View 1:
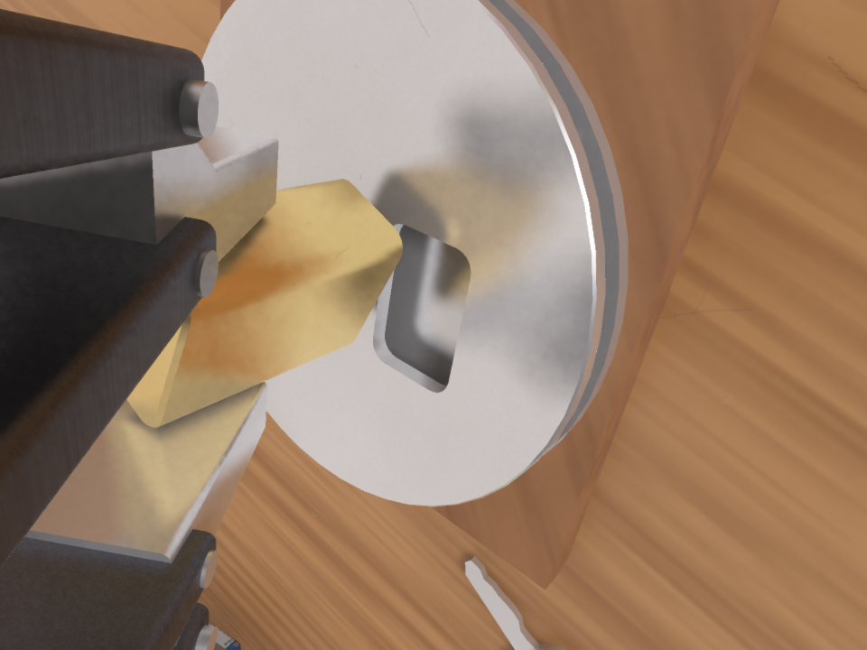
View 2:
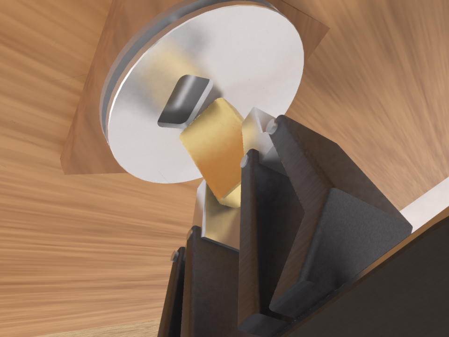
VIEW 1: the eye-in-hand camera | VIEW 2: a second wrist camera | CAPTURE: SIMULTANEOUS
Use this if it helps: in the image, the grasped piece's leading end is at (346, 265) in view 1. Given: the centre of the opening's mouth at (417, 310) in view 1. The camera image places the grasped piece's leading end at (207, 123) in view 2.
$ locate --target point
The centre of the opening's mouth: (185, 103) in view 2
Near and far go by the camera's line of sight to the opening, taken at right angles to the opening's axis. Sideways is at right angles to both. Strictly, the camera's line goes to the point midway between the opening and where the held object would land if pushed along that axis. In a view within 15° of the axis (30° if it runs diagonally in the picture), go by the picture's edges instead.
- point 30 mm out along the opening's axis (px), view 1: (286, 366)
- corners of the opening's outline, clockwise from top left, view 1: (389, 217), (475, 256), (444, 399), (370, 354)
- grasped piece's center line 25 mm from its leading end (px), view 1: (227, 301)
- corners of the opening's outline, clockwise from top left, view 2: (181, 72), (216, 80), (188, 129), (154, 126)
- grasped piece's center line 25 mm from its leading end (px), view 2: (234, 160)
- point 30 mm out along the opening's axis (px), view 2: (217, 150)
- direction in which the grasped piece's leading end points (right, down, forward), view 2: [-0.49, -0.72, 0.49]
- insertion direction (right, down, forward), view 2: [-0.49, -0.72, 0.49]
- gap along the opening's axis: 6 mm
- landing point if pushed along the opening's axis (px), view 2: (202, 115)
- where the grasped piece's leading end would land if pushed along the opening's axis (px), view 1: (369, 258)
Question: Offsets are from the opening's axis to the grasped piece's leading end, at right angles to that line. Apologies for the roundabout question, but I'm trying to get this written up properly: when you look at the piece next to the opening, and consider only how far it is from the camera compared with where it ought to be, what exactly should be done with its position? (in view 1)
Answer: Move it closer to the camera
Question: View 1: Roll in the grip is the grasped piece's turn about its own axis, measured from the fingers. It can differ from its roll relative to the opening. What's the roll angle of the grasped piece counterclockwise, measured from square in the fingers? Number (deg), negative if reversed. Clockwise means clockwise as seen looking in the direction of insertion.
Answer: -22
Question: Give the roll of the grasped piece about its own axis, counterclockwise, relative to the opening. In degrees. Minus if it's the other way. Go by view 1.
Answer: -22
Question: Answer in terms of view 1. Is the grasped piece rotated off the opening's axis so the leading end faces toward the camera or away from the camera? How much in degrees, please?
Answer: 0°
